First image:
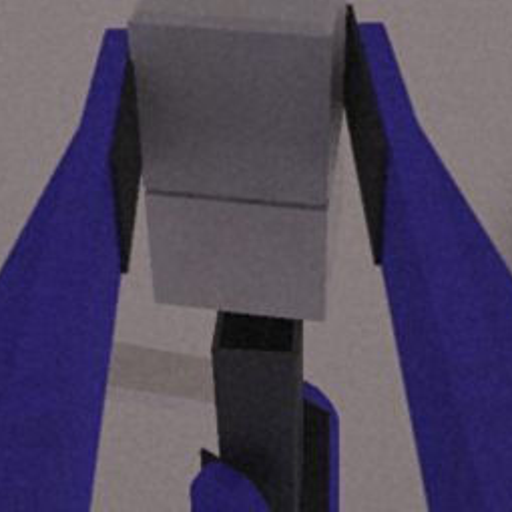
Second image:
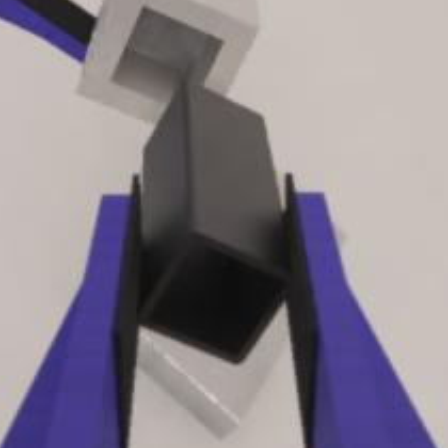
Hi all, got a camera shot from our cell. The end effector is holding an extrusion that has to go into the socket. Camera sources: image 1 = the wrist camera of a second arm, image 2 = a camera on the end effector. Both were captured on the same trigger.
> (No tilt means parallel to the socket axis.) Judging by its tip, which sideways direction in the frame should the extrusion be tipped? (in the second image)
Right
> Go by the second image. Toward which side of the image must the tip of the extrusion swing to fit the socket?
Right
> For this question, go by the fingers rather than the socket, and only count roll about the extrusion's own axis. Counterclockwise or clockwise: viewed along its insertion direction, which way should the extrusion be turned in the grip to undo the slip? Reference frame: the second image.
It should be turned counterclockwise in the grip.
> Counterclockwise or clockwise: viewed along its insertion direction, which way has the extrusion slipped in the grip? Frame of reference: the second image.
It has slipped clockwise in the grip.
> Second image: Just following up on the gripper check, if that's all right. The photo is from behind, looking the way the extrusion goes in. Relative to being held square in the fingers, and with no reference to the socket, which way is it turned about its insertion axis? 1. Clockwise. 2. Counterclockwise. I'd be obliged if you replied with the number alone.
1
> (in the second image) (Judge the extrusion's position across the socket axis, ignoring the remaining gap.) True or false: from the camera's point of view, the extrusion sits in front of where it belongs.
False
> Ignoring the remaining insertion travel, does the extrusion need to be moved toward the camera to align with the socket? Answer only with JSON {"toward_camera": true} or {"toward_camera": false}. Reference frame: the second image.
{"toward_camera": true}
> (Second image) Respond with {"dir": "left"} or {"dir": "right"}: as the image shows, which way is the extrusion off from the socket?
{"dir": "right"}
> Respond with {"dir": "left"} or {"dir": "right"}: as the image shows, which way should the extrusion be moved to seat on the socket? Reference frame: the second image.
{"dir": "left"}
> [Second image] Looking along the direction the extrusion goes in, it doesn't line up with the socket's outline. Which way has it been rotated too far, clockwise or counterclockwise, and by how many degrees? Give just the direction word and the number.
clockwise 4
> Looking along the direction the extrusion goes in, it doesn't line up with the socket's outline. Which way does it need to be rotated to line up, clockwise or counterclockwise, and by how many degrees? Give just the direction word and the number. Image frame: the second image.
counterclockwise 4
